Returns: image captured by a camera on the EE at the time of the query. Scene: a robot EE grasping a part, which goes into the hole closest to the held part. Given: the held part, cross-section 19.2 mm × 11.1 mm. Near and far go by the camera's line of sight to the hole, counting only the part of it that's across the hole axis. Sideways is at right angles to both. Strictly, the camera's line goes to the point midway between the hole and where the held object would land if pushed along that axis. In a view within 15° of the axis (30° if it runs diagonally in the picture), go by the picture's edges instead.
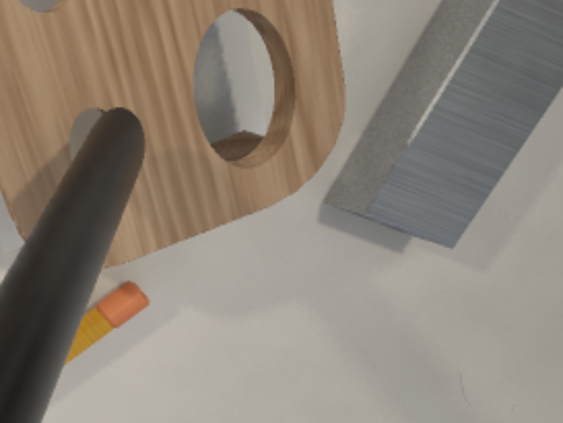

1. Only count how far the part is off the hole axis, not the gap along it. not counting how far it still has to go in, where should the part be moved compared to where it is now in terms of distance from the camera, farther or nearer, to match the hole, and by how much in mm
farther, 1.8 mm
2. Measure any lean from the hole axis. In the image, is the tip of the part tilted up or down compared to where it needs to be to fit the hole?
up
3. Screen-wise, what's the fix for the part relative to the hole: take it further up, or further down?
Take it further down on the screen.
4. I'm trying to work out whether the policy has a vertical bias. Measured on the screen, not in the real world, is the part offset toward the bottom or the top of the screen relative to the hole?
Top
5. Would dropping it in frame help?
Yes
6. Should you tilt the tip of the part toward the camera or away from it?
toward
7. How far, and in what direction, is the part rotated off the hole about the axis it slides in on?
23 degrees clockwise
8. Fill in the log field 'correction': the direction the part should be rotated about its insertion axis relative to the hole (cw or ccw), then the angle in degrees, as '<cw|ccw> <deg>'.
ccw 23
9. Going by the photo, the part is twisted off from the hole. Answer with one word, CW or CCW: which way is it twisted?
CW
